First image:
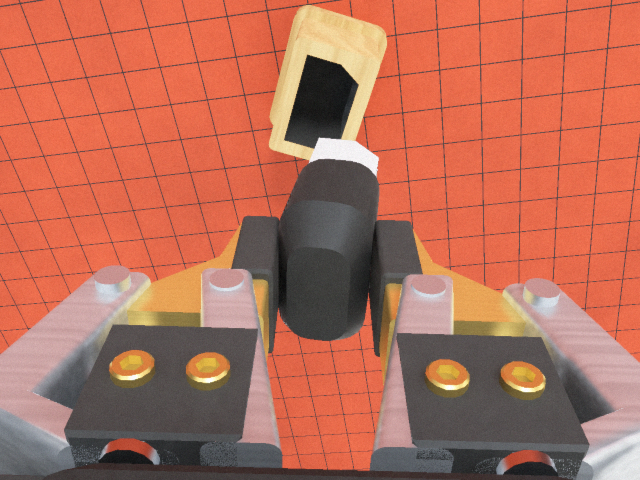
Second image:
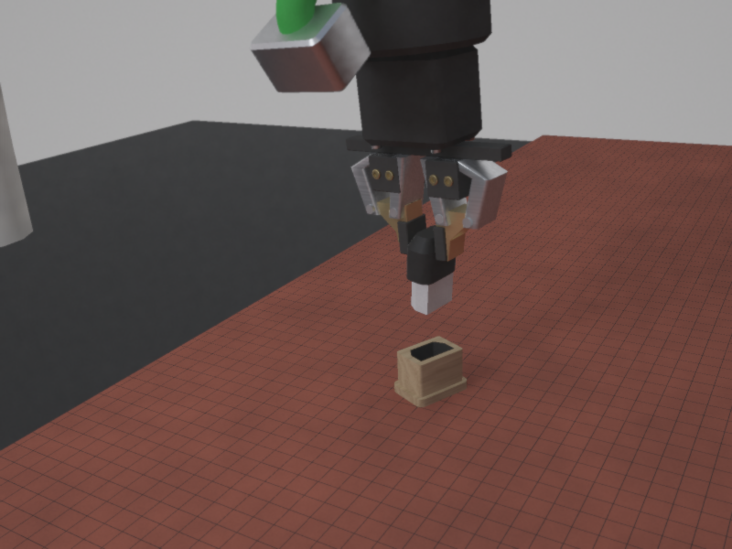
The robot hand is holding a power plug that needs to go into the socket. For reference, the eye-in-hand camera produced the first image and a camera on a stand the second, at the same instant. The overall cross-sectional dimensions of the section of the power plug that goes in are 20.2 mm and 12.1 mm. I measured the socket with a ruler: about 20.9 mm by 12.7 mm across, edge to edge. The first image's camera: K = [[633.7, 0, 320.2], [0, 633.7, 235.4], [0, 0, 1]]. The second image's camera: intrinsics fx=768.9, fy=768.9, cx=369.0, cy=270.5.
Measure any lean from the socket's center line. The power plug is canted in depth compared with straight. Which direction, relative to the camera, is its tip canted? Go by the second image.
Away from the camera
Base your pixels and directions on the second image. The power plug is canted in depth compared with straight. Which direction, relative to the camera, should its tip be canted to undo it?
Toward the camera
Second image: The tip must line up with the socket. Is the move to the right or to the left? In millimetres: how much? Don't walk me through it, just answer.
Left, 1 mm
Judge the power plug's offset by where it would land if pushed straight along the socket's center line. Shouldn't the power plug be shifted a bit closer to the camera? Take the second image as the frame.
Yes
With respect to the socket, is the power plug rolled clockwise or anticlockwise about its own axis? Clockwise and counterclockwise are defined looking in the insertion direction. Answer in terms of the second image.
Anticlockwise
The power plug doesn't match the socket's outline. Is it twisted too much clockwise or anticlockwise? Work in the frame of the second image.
anticlockwise
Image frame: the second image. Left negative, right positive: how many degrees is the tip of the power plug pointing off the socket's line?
-3°
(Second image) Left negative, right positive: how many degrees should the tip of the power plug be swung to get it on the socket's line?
3°
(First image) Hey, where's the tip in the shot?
(346, 185)
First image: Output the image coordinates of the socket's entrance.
(322, 106)
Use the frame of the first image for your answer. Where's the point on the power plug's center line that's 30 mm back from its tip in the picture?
(325, 265)
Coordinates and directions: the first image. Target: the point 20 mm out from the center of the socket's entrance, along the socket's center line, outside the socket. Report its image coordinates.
(316, 143)
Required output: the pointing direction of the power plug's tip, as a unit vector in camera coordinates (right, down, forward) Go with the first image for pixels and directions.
[0.15, -0.50, 0.85]
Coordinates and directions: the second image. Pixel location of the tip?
(429, 304)
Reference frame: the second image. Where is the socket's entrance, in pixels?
(429, 350)
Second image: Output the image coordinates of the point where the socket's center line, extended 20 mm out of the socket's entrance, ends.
(428, 312)
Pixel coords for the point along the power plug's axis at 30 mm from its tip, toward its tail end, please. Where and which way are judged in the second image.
(432, 248)
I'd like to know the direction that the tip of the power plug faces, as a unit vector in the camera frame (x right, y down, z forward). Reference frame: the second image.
[0.00, 0.90, 0.43]
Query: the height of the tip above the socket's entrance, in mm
20 mm
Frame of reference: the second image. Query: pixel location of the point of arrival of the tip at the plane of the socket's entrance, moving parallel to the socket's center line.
(430, 339)
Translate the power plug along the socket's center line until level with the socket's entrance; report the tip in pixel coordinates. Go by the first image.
(348, 146)
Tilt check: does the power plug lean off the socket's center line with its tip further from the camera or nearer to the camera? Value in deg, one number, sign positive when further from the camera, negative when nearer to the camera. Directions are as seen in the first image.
1
